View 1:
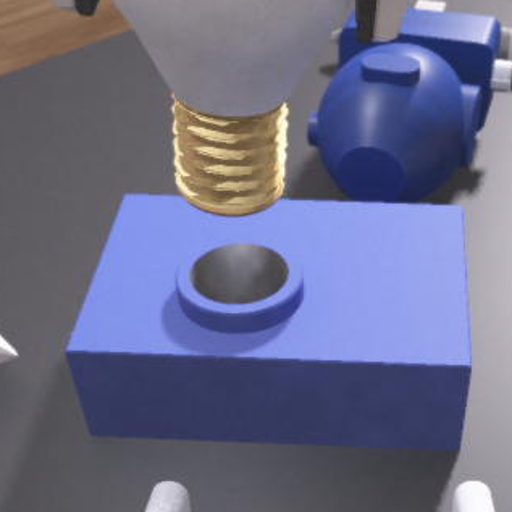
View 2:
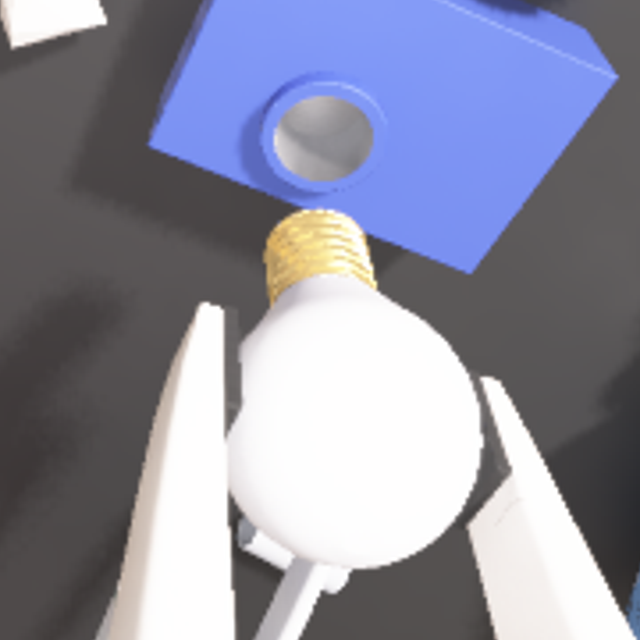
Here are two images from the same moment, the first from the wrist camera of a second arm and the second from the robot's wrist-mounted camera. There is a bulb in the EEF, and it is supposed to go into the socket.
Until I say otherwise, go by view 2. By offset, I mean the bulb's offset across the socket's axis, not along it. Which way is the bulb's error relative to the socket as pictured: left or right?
Left
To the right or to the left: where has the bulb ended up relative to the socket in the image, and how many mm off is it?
To the left, 2 mm
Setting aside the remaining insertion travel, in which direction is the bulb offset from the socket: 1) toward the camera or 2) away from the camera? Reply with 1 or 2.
2
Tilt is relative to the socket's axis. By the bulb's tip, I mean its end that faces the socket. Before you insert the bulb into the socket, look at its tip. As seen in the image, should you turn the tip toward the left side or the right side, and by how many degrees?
The right side, 5 degrees
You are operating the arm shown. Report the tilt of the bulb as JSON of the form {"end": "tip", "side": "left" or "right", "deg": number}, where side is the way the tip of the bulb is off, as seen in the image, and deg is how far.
{"end": "tip", "side": "left", "deg": 5}
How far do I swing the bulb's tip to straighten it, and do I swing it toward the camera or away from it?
3°, away from the camera
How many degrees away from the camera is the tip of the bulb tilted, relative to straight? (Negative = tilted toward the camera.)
-3°
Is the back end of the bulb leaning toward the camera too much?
No
